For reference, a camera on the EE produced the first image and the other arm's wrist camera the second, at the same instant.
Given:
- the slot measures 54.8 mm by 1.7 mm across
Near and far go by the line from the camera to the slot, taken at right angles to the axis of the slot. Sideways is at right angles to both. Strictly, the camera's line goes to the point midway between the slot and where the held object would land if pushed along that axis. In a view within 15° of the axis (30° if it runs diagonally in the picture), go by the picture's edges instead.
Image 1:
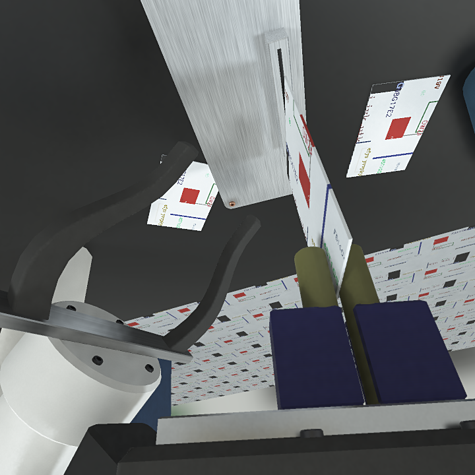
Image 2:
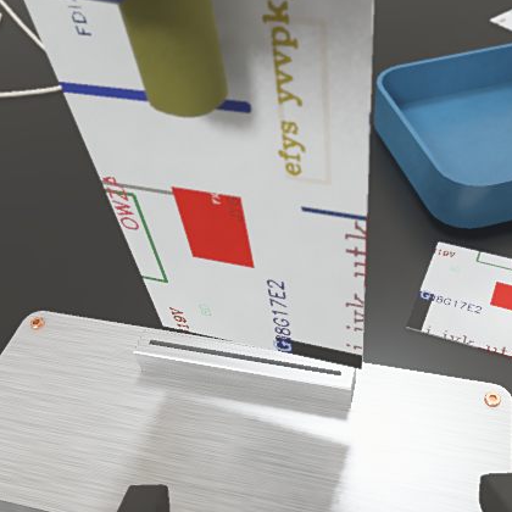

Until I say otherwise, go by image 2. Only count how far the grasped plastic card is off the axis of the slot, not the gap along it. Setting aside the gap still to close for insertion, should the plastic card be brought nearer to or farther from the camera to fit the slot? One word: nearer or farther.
farther

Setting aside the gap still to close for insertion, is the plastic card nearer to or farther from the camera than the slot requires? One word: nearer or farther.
nearer

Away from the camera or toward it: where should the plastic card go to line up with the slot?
Away from it

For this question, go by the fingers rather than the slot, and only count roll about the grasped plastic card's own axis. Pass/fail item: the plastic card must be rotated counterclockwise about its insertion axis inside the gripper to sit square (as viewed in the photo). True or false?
False

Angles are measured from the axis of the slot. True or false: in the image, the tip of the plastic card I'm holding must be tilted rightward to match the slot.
False

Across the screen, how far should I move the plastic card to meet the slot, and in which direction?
5 mm to the left

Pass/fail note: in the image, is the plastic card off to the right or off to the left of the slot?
Off to the right

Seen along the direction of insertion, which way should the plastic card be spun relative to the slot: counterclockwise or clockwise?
It should be spun counterclockwise.

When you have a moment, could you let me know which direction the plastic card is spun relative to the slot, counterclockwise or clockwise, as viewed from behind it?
Clockwise

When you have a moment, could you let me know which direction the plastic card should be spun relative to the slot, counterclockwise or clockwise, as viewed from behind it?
Counterclockwise
